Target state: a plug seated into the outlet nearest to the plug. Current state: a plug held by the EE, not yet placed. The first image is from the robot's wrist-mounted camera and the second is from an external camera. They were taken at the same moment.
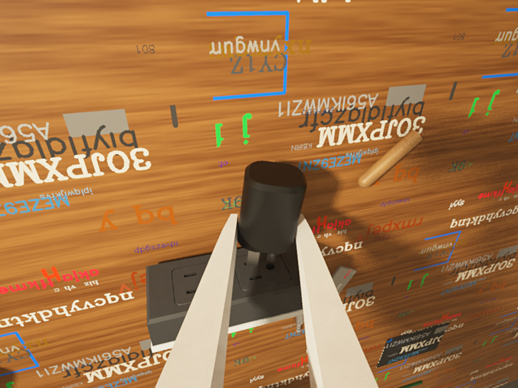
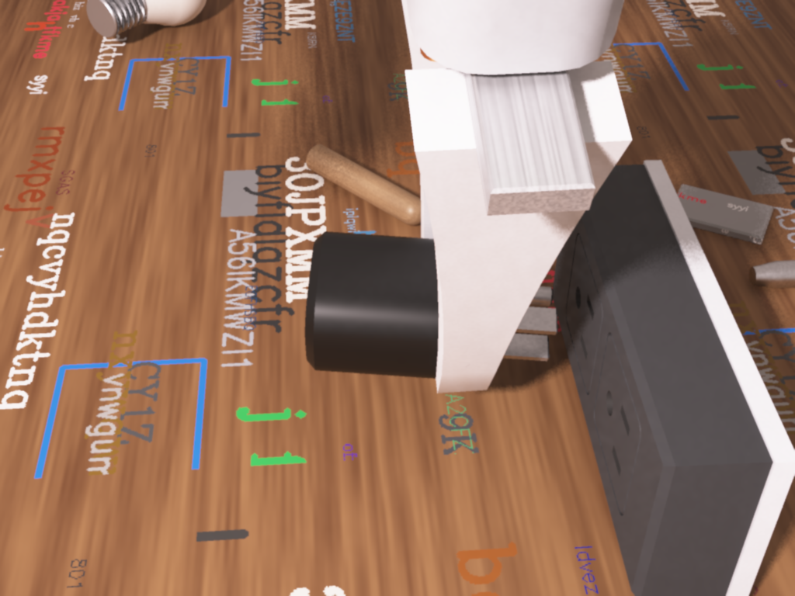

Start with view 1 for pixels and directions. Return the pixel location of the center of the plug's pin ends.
(260, 258)
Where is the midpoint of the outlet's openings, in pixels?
(260, 268)
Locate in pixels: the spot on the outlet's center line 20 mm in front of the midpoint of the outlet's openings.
(261, 243)
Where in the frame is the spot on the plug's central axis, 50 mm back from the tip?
(273, 187)
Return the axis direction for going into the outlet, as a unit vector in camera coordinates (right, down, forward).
[-0.03, 0.84, 0.54]
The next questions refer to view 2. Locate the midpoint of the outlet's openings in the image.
(582, 313)
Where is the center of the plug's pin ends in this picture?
(552, 317)
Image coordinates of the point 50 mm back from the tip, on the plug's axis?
(346, 302)
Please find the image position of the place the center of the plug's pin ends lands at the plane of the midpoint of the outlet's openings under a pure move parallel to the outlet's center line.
(582, 316)
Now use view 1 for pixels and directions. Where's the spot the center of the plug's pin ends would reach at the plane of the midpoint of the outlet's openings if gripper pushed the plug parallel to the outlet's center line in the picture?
(260, 267)
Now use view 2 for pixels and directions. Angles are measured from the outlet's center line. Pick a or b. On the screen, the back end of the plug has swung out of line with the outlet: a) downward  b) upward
b
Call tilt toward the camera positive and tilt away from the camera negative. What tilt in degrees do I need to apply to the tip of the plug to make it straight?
-3°
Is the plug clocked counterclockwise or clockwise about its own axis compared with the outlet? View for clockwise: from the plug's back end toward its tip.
clockwise
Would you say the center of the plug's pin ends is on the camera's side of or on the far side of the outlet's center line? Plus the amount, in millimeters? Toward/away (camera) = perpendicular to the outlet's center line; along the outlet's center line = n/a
far side, 0.7 mm
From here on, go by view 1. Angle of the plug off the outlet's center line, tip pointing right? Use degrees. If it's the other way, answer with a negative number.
-7
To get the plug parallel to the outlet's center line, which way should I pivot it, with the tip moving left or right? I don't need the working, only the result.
right
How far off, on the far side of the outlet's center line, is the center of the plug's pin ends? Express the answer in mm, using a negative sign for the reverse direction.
0.9
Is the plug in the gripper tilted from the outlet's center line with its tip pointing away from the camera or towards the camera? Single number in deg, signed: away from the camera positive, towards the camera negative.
1
